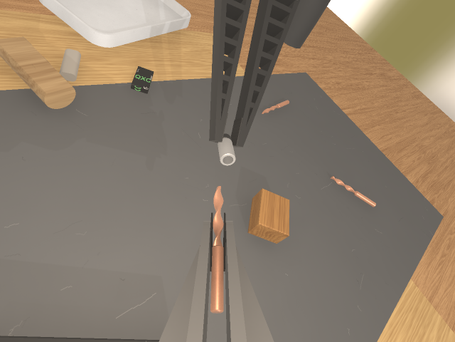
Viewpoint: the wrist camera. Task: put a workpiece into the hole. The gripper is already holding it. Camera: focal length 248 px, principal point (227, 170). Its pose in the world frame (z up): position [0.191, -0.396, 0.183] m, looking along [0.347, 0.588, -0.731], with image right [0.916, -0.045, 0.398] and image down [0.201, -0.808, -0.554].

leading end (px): (218, 188)
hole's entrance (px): (228, 160)
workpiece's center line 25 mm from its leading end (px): (218, 226)
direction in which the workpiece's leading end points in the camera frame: [-0.01, -0.79, 0.62]
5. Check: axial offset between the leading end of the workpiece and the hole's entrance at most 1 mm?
no
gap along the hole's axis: 19.4 mm
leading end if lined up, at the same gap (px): (232, 181)
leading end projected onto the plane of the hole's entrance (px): (215, 167)
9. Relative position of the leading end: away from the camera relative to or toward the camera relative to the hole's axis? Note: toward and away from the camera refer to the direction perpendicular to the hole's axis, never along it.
away
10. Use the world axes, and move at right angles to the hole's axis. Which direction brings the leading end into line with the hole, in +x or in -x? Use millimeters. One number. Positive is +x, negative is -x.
+5.5
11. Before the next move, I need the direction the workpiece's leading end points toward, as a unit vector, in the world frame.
[0.05, 1.00, -0.02]
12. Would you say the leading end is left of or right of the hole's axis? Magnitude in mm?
left, 8.6 mm
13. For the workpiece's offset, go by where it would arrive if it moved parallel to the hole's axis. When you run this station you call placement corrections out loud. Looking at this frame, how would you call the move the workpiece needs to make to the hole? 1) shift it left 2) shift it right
2
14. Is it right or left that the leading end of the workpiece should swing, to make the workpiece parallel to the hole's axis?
left
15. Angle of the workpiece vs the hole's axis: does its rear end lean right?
no
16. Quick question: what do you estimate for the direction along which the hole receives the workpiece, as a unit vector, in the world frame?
[0.00, 0.98, -0.20]
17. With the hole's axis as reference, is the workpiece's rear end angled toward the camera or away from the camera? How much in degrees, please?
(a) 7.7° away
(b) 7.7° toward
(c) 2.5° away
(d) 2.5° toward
a
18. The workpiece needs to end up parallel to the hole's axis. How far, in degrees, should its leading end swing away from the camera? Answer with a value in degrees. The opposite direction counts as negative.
+7.7
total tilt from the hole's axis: 10.6°
